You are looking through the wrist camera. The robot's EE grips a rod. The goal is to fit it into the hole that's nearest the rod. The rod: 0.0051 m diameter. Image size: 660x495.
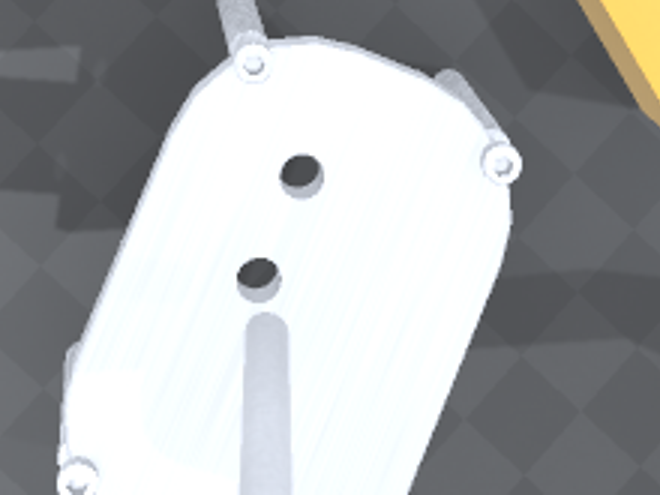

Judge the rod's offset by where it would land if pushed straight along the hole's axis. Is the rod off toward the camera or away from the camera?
away from the camera
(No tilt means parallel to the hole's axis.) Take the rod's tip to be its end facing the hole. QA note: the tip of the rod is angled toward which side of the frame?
Right
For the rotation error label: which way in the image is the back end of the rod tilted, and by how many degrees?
Left, 8°
